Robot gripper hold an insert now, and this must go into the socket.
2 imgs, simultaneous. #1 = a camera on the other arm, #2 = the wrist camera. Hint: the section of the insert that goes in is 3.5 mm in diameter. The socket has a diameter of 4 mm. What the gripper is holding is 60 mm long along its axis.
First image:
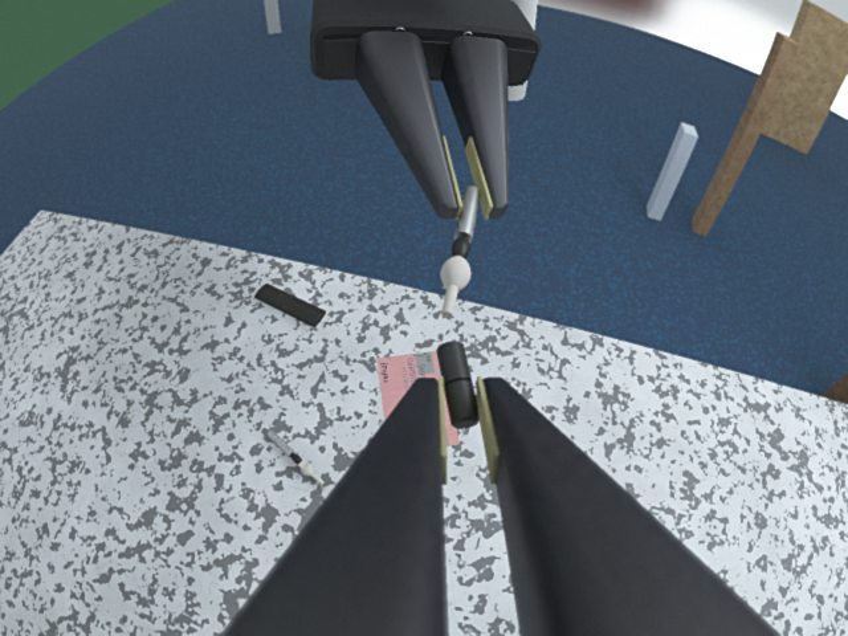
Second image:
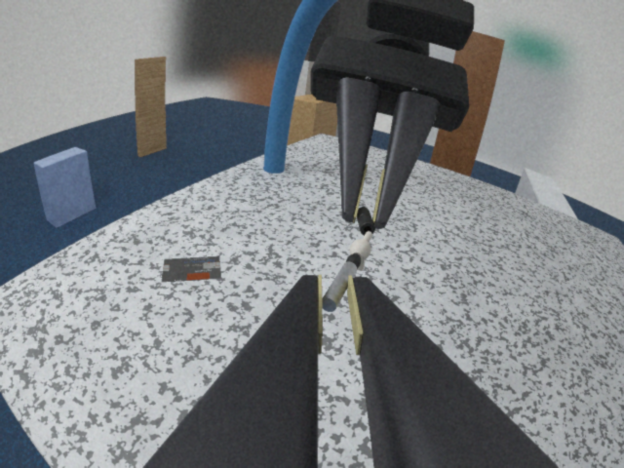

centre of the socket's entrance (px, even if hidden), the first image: (449, 347)
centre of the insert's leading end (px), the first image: (447, 315)
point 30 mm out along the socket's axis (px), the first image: (432, 266)
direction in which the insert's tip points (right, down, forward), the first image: [-0.19, 0.81, -0.55]
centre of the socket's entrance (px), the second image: (367, 229)
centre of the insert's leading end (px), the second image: (369, 234)
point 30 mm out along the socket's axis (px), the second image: (375, 257)
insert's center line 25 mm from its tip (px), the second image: (355, 258)
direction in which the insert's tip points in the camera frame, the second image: [0.37, -0.44, 0.82]
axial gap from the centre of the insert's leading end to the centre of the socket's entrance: 10.0 mm
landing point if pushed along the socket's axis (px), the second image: (366, 226)
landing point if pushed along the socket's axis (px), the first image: (453, 343)

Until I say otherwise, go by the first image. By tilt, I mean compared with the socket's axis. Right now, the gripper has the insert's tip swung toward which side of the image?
Left

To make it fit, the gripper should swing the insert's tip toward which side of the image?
Right

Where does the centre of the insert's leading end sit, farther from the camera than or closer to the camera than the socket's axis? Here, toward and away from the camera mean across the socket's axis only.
closer

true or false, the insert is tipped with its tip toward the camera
true

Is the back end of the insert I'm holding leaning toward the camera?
No.

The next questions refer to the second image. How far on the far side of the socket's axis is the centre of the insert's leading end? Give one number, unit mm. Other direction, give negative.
-2.0
